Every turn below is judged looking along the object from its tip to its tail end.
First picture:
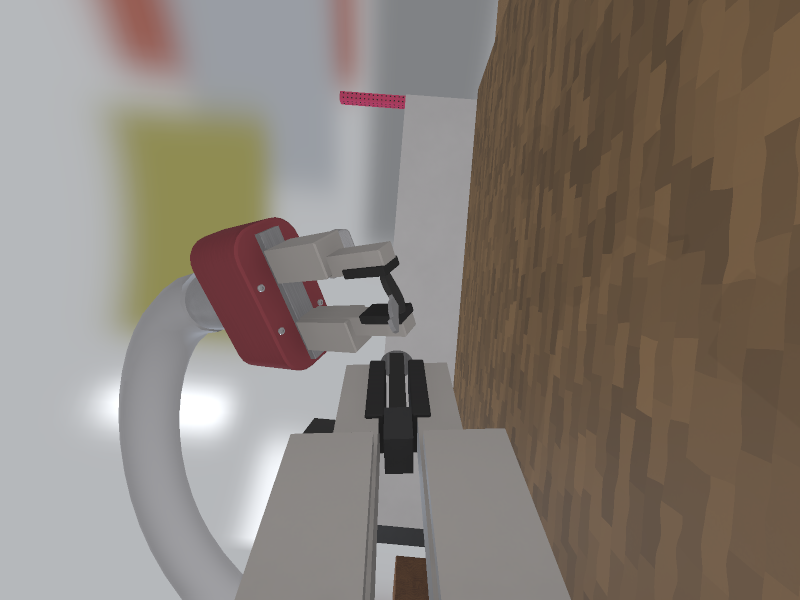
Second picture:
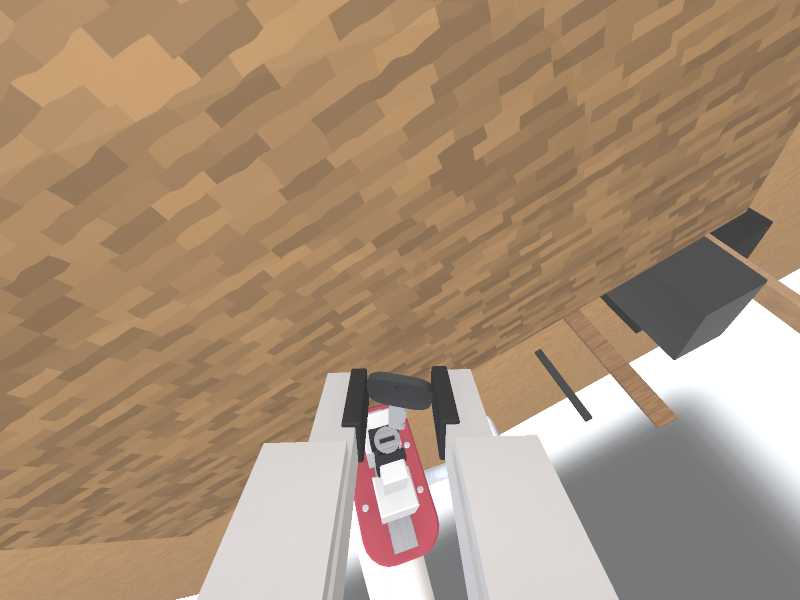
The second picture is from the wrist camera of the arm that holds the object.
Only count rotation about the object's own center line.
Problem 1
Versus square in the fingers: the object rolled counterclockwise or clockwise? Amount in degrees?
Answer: 12° counterclockwise
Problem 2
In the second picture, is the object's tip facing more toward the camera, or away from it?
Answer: away
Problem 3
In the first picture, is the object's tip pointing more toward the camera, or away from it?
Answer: toward
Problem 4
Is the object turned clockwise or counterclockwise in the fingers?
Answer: counterclockwise
